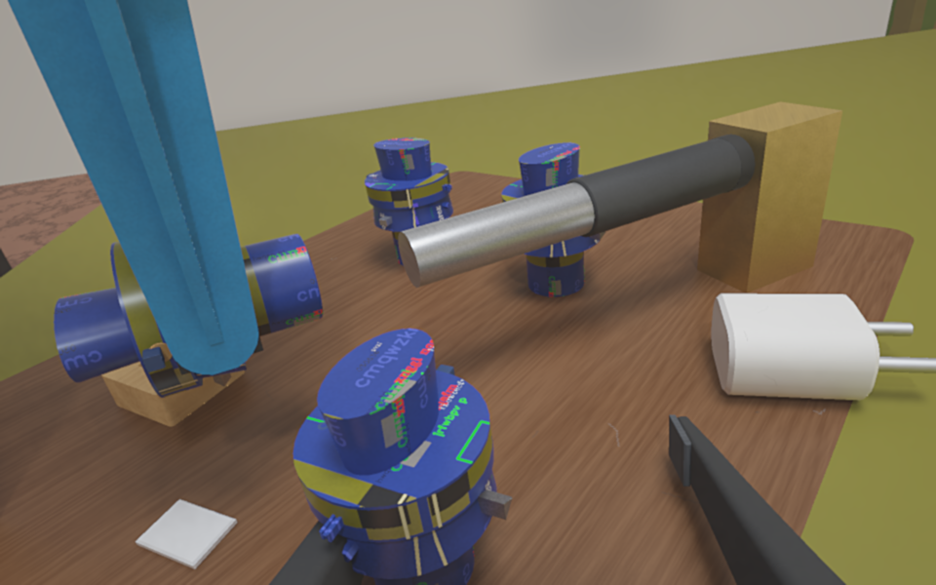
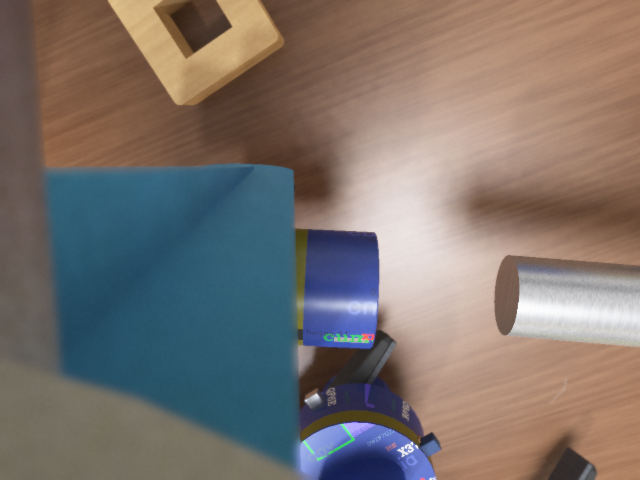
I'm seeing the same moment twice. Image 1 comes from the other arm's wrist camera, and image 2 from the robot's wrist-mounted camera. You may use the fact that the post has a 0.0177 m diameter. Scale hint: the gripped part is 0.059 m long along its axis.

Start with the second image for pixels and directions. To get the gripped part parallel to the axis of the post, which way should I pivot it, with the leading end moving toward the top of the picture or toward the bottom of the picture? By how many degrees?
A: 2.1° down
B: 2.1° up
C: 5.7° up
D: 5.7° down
A
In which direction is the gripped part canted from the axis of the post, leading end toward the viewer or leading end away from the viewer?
Away
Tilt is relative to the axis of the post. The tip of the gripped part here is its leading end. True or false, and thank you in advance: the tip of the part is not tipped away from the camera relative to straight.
False
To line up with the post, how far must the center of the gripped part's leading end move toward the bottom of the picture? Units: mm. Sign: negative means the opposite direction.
-1.3
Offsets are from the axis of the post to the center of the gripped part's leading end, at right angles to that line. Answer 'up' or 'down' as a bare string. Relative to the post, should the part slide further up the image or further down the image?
up
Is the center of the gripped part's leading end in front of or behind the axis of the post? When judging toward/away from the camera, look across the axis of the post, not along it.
In front
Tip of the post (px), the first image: x=409, y=260
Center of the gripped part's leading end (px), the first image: x=309, y=276
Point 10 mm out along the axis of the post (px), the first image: x=377, y=269
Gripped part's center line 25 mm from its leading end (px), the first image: x=217, y=300
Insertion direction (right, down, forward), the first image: [0.90, -0.30, 0.33]
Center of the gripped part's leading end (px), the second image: x=372, y=289
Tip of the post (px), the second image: x=505, y=295
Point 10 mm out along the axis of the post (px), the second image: x=460, y=291
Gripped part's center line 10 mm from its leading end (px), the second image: x=326, y=287
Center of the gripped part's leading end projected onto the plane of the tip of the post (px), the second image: x=511, y=301
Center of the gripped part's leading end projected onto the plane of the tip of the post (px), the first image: x=406, y=247
